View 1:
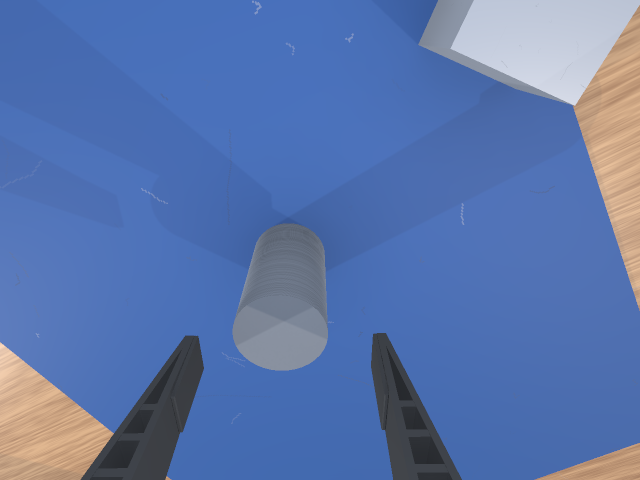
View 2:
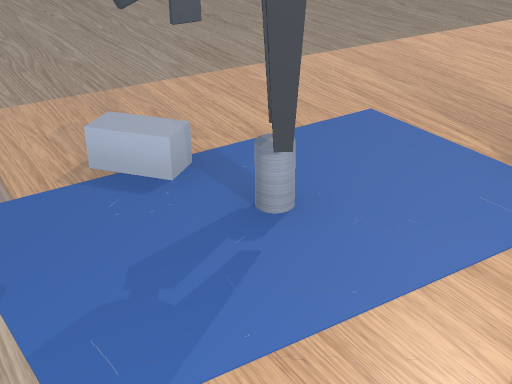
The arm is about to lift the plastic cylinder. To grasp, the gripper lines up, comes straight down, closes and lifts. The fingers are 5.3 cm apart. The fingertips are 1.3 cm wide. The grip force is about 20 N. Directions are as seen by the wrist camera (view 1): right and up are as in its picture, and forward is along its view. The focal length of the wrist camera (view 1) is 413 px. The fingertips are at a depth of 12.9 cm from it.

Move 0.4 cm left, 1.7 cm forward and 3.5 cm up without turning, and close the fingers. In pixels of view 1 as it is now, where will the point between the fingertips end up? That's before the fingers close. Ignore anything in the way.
[278, 237]

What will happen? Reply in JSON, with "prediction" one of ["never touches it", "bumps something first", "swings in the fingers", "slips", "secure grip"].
{"prediction": "slips"}

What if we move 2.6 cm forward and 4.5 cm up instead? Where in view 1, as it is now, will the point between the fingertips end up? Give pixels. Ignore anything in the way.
[292, 211]

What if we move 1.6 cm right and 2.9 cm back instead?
[344, 382]
